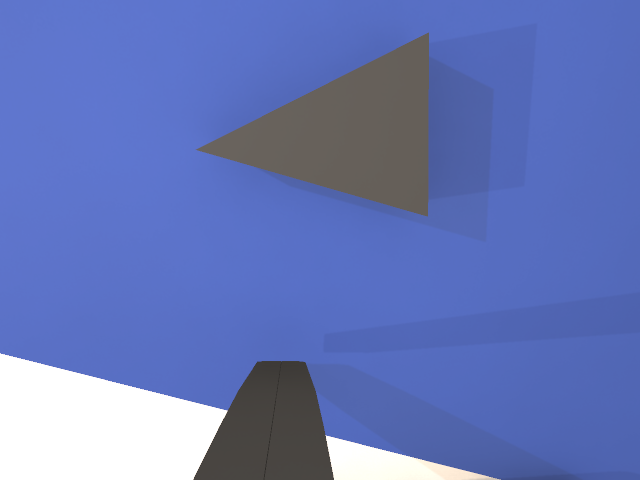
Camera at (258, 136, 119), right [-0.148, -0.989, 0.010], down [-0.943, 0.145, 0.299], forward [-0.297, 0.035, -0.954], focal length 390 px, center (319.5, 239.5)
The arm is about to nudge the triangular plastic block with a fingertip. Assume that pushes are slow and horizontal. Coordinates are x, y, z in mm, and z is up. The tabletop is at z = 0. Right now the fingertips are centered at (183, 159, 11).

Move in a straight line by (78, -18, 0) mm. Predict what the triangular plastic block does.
It slides, and turns clockwise by about 35° (seen from above).

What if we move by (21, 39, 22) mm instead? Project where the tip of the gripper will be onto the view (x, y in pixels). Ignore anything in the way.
(109, 371)

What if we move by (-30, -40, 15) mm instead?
(424, 463)

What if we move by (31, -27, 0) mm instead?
(352, 269)
